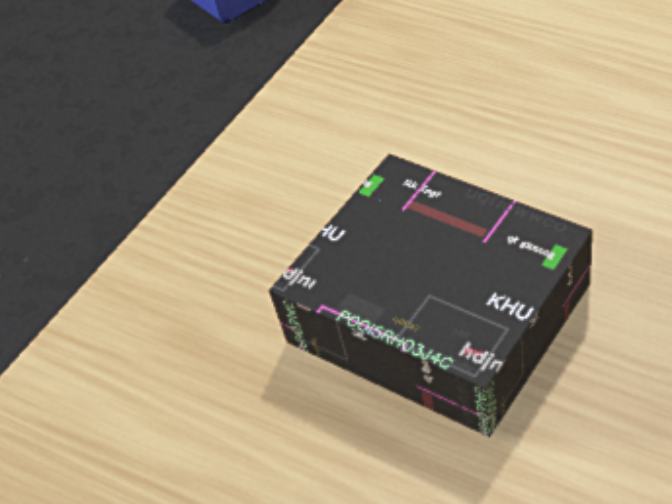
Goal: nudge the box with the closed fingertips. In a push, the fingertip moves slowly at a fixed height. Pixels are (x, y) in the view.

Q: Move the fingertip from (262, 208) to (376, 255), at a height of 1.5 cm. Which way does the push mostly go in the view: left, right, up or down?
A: right

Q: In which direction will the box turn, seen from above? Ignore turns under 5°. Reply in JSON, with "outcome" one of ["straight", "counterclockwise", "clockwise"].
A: {"outcome": "straight"}
